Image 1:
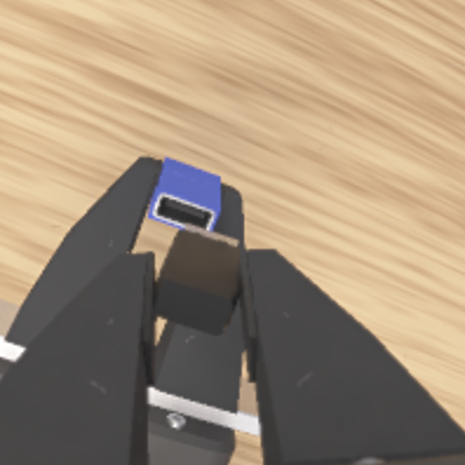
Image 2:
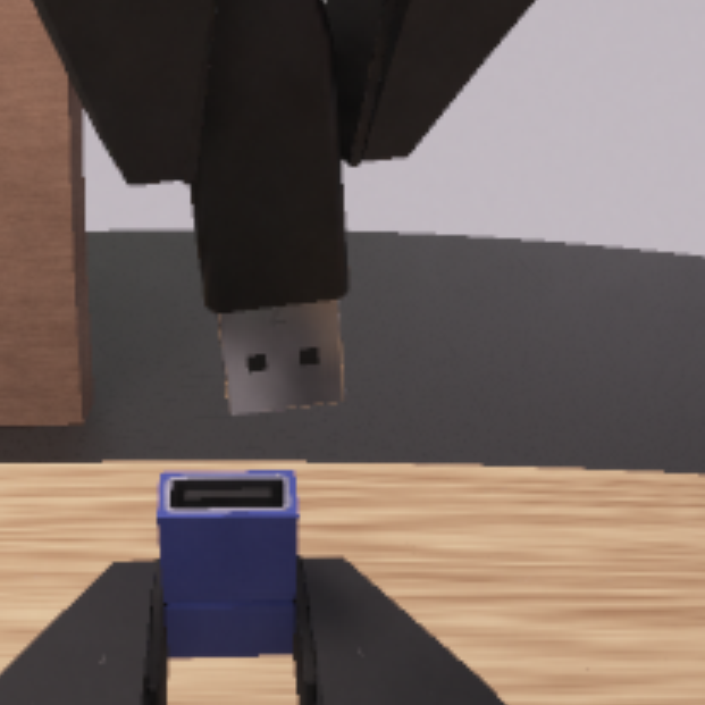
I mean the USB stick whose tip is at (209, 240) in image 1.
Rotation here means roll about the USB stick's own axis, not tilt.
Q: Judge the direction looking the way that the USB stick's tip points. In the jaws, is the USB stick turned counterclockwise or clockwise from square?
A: Clockwise
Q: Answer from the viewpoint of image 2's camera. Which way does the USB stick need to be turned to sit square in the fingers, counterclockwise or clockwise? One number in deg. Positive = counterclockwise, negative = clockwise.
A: 19
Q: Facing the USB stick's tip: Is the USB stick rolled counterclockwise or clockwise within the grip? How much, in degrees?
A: Counterclockwise, 19°
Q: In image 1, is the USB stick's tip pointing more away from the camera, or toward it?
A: Away
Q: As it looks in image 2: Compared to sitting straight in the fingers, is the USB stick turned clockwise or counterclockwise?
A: Clockwise
